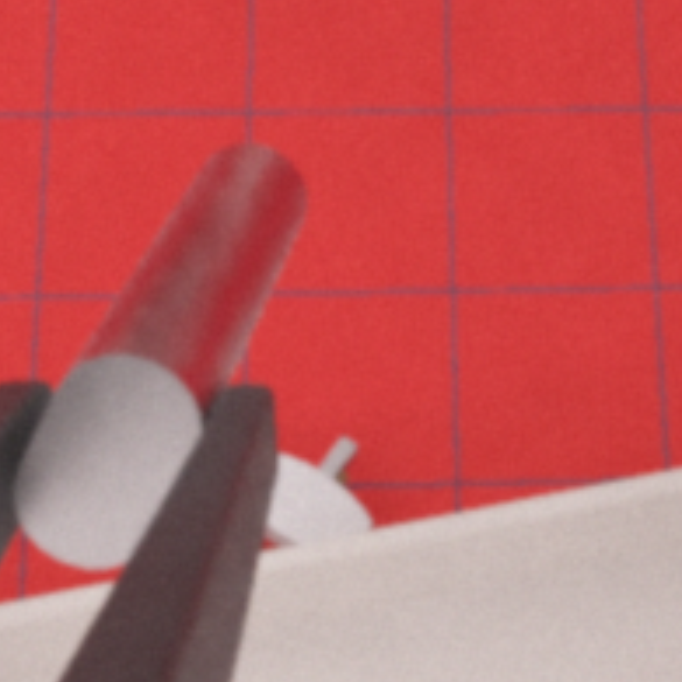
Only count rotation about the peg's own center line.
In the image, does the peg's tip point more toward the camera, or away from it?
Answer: Away

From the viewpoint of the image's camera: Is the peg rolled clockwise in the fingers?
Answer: Yes
